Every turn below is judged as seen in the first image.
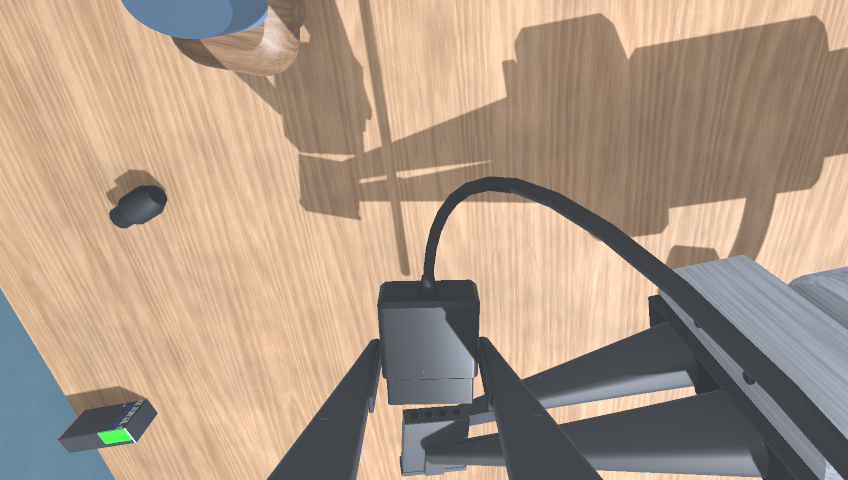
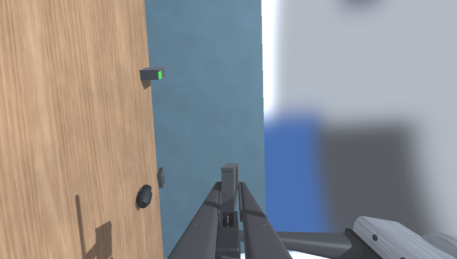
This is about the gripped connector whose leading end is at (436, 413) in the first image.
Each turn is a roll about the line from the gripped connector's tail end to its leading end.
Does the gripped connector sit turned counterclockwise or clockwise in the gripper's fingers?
Counterclockwise
